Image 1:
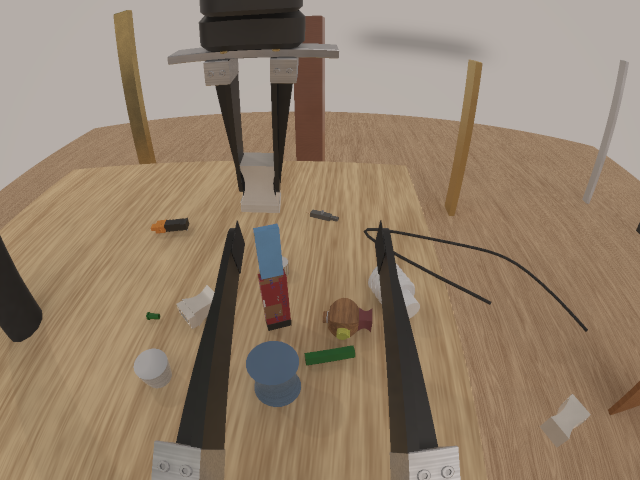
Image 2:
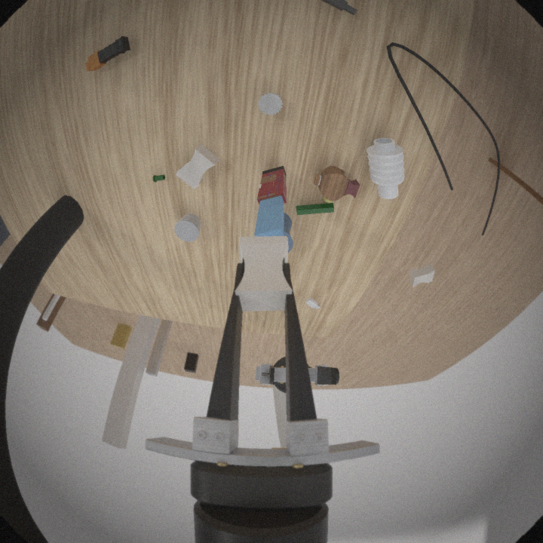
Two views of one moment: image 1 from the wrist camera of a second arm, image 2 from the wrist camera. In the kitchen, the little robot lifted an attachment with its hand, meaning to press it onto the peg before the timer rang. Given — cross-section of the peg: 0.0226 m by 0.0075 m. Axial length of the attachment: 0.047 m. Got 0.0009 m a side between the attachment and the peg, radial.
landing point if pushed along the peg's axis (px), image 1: (263, 224)
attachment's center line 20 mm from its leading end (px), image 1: (260, 187)
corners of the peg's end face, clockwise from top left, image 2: (254, 234), (281, 228), (283, 236), (257, 241)
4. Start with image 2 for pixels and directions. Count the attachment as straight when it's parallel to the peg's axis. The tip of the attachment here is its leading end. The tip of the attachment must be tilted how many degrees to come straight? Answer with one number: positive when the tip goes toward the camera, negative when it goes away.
-5°
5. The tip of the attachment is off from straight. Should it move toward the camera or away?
away
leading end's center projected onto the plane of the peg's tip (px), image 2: (265, 229)
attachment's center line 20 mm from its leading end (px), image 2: (263, 266)
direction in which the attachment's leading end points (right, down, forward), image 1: [-0.07, 0.75, 0.66]
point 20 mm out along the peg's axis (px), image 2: (267, 251)
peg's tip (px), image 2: (268, 235)
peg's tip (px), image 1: (266, 227)
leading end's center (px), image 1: (261, 206)
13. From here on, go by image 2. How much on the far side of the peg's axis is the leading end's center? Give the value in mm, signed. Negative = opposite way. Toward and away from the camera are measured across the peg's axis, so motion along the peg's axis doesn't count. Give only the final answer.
-5.2
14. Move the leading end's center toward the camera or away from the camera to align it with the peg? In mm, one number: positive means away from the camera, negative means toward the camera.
5.2
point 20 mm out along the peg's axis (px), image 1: (263, 208)
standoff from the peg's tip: 19.2 mm
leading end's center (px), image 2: (263, 245)
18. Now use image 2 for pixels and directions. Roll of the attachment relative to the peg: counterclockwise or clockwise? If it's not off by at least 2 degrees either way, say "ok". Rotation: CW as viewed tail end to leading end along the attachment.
clockwise
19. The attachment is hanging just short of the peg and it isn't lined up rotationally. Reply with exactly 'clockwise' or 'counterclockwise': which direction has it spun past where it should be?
clockwise
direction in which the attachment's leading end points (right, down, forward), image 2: [-0.03, -0.79, 0.62]
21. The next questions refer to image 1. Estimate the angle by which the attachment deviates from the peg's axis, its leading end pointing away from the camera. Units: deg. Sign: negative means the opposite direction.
6
